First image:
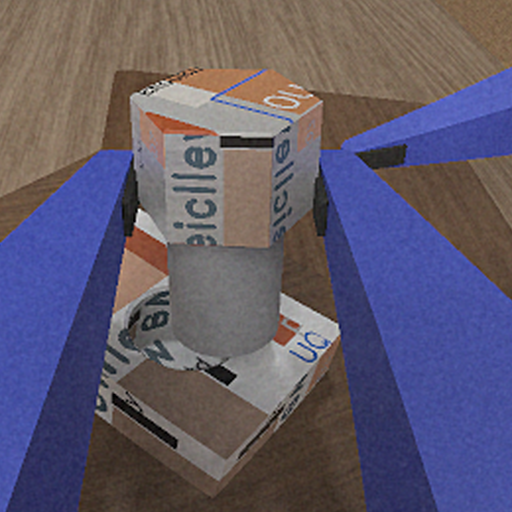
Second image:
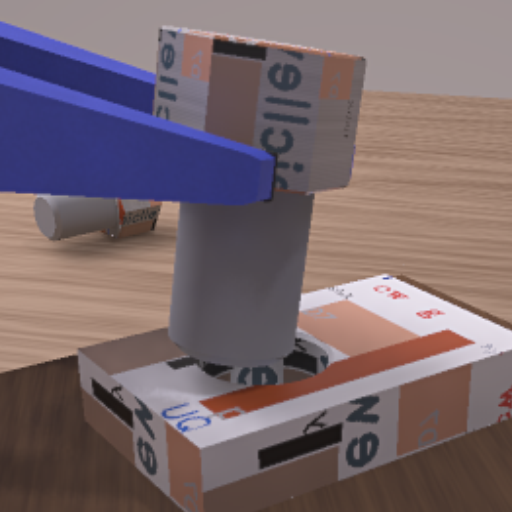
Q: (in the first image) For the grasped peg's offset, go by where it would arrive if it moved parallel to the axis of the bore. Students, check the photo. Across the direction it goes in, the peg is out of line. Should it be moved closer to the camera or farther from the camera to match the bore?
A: Farther
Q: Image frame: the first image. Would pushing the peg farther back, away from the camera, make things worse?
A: No
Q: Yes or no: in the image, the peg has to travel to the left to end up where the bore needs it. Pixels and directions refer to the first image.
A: Yes
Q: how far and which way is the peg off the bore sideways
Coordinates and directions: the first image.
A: 8 mm right
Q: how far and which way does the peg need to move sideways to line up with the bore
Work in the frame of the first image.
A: 8 mm left
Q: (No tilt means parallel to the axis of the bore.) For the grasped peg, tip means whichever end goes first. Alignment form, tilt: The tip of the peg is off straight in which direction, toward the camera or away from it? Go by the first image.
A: The tip is off straight by 4° toward the camera.
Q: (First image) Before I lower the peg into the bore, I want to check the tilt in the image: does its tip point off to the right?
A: Yes
